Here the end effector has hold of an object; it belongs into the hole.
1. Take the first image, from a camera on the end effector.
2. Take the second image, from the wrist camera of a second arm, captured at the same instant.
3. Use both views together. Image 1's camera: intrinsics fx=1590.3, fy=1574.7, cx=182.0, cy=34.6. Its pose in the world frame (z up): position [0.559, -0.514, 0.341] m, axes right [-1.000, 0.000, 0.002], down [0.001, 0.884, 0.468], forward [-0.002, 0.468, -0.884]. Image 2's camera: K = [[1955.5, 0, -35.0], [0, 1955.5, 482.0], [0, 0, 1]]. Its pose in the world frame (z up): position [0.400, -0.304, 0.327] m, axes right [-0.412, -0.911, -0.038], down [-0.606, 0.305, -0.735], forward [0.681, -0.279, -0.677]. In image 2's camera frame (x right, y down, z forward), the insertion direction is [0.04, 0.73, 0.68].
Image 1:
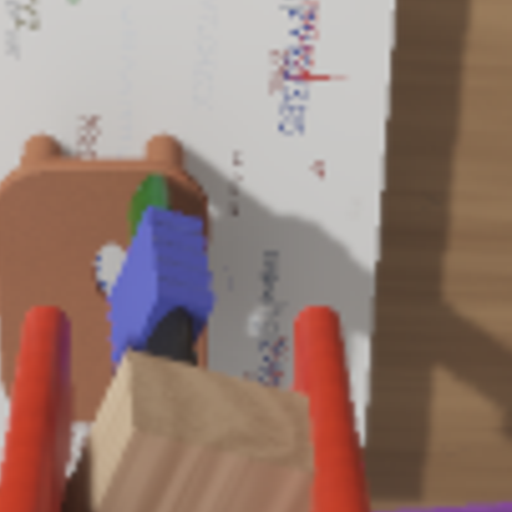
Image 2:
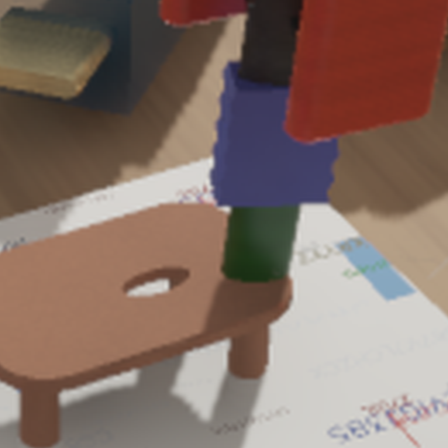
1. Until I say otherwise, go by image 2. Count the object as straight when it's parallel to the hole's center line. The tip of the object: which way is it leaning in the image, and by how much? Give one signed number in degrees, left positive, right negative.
3.6°
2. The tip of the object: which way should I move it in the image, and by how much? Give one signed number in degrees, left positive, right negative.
-3.6°
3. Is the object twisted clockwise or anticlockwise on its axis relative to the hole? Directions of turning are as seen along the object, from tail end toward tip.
Clockwise
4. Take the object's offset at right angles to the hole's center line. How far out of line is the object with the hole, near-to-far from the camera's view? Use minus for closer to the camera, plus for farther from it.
+2.1 mm
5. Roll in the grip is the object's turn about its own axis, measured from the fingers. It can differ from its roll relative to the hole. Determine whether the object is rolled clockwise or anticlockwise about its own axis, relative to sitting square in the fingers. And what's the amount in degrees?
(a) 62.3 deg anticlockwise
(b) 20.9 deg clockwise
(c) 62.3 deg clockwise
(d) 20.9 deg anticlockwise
b
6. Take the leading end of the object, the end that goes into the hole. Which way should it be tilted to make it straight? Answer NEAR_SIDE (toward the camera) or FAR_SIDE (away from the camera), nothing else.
NEAR_SIDE
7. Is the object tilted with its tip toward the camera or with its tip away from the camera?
It's tilted 3.0° with its tip away from the camera.
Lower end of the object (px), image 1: [147, 200]
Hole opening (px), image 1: [112, 274]
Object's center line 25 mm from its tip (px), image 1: [162, 328]
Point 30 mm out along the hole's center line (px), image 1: [102, 445]
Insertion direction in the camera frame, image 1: [0.00, -0.47, 0.88]
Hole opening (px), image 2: [156, 281]
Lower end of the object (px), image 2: [255, 272]
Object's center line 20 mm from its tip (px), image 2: [277, 136]
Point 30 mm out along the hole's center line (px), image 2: [163, 62]
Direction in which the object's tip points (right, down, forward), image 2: [-0.02, 0.69, 0.72]
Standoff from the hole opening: 0.4 mm
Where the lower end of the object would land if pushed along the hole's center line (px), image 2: [254, 275]
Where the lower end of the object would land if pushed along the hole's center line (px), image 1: [147, 198]
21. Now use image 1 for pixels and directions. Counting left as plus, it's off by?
-3.8 mm
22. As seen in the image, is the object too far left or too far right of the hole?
Too far right
